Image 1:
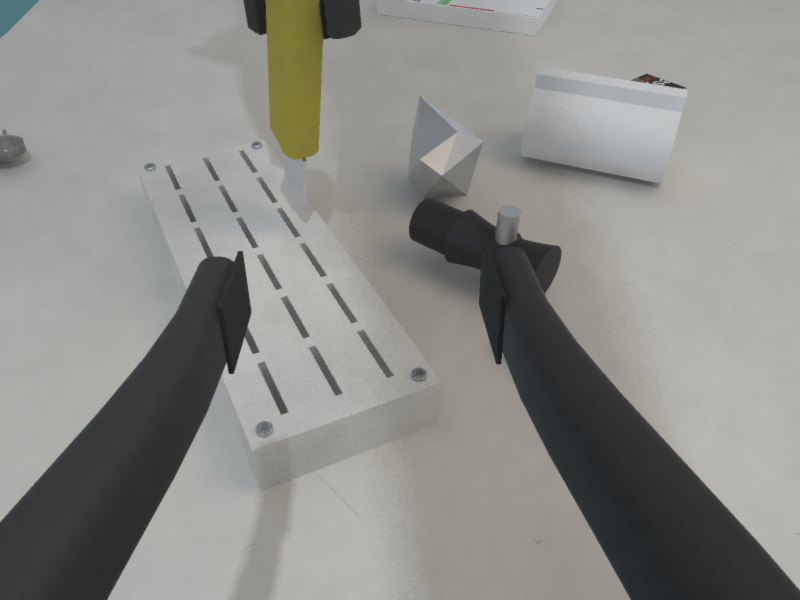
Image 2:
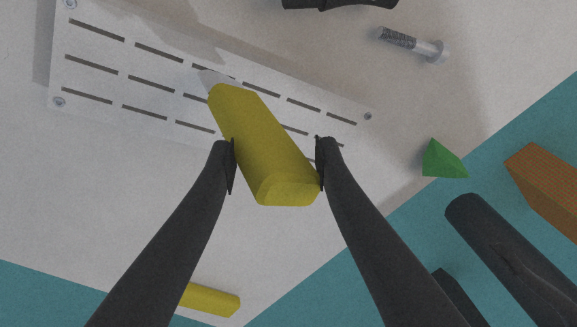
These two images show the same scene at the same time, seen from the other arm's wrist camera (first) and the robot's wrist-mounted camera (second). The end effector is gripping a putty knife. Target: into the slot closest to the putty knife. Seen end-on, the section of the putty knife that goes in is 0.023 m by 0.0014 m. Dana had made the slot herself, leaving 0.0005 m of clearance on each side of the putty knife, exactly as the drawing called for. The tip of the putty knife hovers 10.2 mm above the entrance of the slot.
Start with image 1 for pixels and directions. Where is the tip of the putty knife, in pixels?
(294, 198)

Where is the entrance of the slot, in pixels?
(288, 221)

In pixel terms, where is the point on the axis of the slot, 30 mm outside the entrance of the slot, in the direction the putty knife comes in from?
(281, 157)

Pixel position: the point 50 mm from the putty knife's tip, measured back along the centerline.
(294, 97)

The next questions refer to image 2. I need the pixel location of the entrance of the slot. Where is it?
(213, 72)

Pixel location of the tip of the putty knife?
(215, 72)

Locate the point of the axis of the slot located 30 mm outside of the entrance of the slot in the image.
(214, 93)

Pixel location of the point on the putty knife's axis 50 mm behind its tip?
(246, 120)

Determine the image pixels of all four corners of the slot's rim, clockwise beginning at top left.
(192, 62), (235, 78), (233, 82), (191, 66)

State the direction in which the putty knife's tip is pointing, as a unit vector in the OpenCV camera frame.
[-0.41, -0.60, 0.69]

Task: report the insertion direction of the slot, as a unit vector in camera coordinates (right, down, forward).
[-0.20, -0.55, 0.81]

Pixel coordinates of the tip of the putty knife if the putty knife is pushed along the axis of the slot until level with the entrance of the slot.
(215, 66)

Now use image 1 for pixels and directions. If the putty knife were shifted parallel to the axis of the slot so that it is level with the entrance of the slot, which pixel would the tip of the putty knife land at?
(296, 219)

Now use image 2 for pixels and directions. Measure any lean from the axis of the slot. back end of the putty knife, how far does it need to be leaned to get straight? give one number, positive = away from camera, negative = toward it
-5°

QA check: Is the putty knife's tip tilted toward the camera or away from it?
The tip is tilted 5° toward the camera.

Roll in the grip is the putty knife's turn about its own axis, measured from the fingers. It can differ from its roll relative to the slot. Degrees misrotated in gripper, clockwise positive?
+28°

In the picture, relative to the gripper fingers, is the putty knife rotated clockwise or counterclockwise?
It's rotated clockwise.

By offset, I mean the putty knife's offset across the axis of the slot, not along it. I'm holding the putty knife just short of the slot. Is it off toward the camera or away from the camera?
It's off toward the camera.

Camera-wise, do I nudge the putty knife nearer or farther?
farther

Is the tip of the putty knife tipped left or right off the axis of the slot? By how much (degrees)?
Left, 13 degrees

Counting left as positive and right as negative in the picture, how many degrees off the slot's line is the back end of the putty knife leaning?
-13°

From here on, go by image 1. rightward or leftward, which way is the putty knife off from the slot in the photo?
rightward
